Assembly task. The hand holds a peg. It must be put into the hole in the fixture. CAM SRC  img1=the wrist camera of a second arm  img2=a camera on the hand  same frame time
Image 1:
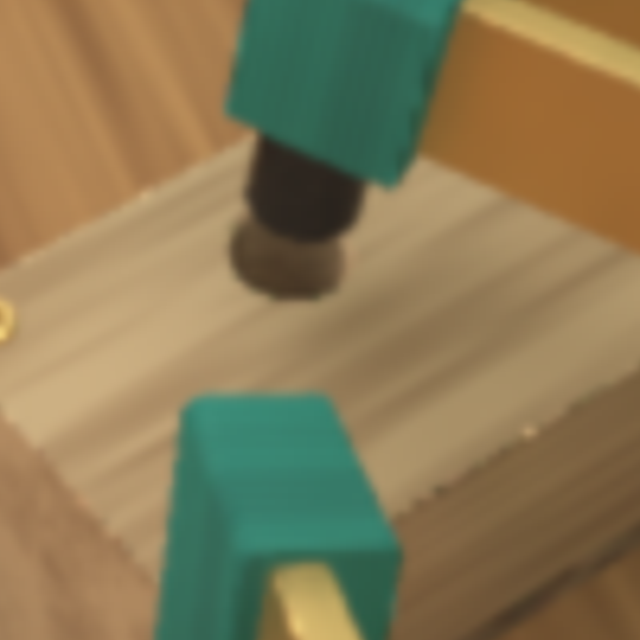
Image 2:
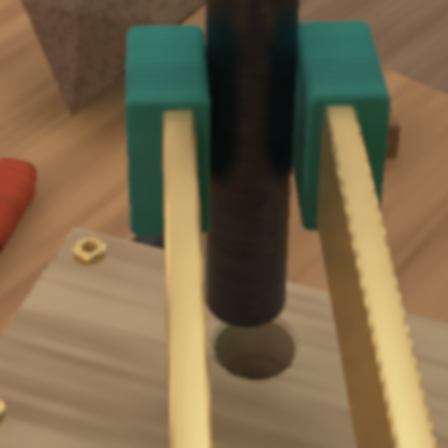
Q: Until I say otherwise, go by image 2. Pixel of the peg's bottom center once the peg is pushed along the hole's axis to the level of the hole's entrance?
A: (244,348)
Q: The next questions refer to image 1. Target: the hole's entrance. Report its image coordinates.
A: (288,251)
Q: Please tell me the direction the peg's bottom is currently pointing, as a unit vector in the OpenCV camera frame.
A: [0.01, 0.62, 0.79]
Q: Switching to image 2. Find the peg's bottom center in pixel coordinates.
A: (245,297)
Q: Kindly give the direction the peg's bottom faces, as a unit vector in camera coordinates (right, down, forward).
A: [-0.01, 0.86, 0.51]
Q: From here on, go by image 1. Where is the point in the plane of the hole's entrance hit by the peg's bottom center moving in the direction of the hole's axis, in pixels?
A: (286,264)
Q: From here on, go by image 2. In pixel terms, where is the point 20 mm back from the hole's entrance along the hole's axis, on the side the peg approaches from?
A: (258,248)
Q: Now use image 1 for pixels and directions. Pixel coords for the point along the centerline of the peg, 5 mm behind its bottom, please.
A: (311,165)
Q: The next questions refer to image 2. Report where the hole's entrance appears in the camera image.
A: (255,345)
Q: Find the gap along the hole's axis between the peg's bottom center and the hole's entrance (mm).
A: 11 mm
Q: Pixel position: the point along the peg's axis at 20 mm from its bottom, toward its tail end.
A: (248,194)
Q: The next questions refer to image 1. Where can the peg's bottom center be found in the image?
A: (303,197)
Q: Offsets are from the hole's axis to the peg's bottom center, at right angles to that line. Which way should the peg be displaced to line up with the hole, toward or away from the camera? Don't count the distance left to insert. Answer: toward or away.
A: away
